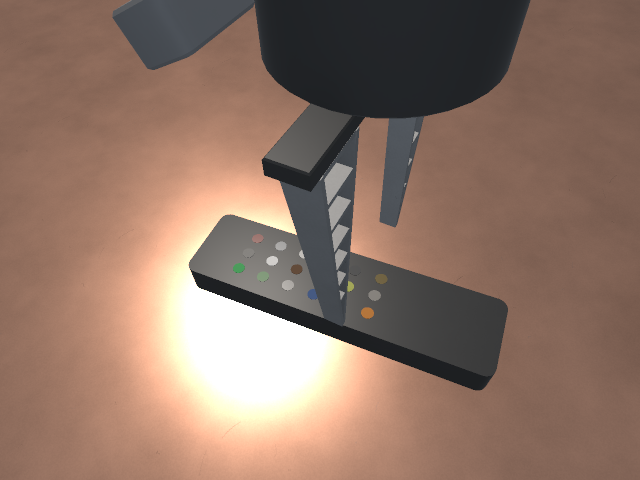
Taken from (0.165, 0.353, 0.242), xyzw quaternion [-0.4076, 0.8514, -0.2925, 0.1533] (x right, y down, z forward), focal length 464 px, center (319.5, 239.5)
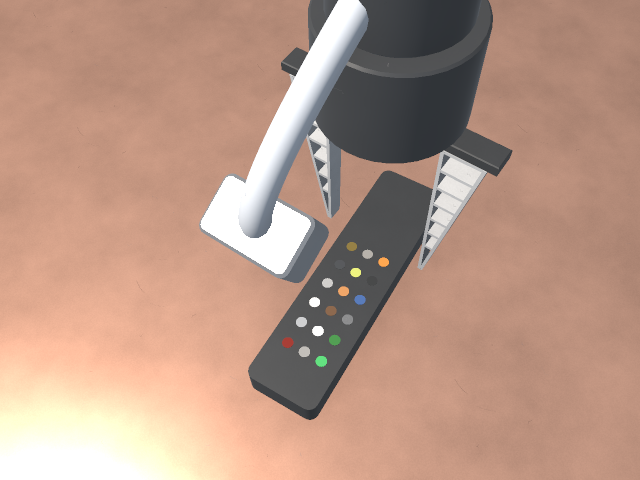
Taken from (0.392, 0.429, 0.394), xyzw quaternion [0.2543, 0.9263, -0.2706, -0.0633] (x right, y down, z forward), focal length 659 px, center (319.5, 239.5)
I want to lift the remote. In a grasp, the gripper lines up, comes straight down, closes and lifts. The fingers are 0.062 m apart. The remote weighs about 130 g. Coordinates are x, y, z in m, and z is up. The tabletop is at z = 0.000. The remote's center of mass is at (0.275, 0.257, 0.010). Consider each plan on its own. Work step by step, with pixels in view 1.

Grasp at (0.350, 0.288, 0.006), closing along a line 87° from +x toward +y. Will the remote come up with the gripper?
Open fingertips: (186, 268) and (271, 223)
Their height above the table: 0.006 m
Way in: clear.
The fingers overlap it by 0.013 m from their tips.
They meet a corner or a slope.
That's too steep for friction to hold.
Answer: No

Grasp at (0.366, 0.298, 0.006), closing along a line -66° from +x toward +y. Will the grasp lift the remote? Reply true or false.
Open fingertips: (175, 272) and (231, 206)
Their height above the table: 0.006 m
Way in: clear.
Between the pads: nothing. They close 0.004 m to the side of it.
Answer: false

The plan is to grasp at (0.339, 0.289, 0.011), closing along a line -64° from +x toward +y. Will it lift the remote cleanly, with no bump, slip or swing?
Open fingertips: (208, 289) and (261, 217)
Their height above the table: 0.011 m
Way in: clear.
The fingers overlap it by 0.008 m from their tips.
Width at the pads: 0.047 m
Once gripped, the pads press on it head-on.
Weight: about 130 g
Center of mass: (341, 293), 0.072 m horizontally from the middle of where it's gripped
The pads can hold that.
Answer: Yes

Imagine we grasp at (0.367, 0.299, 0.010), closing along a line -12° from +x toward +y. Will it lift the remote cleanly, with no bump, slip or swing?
Open fingertips: (188, 203) and (216, 269)
Their height above the table: 0.010 m
Way in: a finger hits the remote at (220, 257).
Answer: No
